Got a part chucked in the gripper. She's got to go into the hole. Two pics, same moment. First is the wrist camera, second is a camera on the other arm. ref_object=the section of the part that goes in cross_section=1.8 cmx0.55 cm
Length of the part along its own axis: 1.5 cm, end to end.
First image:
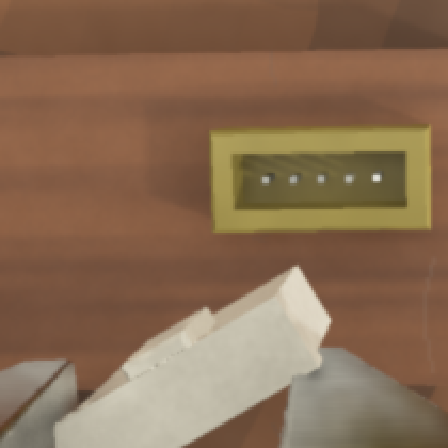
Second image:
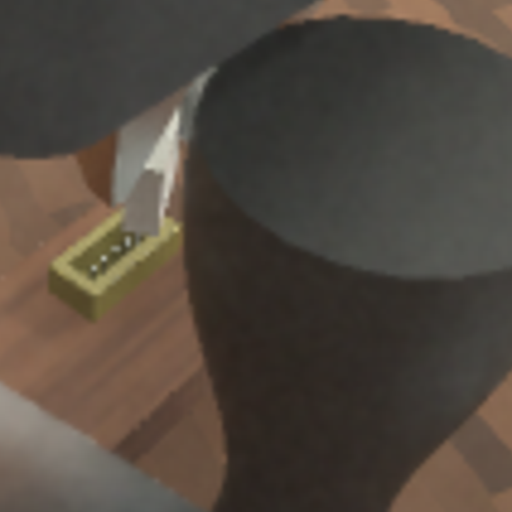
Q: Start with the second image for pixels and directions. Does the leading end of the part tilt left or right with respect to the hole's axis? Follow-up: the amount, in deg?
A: 0 degrees
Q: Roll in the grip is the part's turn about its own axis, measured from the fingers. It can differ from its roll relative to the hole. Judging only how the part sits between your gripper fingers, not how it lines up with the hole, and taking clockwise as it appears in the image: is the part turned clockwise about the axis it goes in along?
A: No
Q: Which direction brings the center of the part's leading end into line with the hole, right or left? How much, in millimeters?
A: 5.4 mm left
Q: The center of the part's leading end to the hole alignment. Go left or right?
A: Left
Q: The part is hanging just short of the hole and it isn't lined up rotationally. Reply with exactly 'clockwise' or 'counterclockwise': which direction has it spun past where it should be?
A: counterclockwise
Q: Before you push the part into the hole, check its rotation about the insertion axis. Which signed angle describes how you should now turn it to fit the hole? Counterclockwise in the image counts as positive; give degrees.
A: -30°
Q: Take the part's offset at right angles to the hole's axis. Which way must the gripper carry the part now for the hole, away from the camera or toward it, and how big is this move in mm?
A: Away from the camera, 11.4 mm.
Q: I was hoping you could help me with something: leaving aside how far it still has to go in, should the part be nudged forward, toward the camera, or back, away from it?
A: back
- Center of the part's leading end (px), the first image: (224, 345)
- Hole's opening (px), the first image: (319, 180)
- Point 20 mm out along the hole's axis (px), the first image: (292, 206)
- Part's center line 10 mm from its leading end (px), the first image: (196, 380)
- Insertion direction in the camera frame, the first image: [0.00, -0.10, 0.99]
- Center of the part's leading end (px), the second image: (151, 194)
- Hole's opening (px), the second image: (115, 244)
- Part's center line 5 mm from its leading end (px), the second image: (152, 171)
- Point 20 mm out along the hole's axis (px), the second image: (119, 161)
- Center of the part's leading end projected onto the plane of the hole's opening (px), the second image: (143, 295)
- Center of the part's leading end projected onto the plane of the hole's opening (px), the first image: (270, 286)
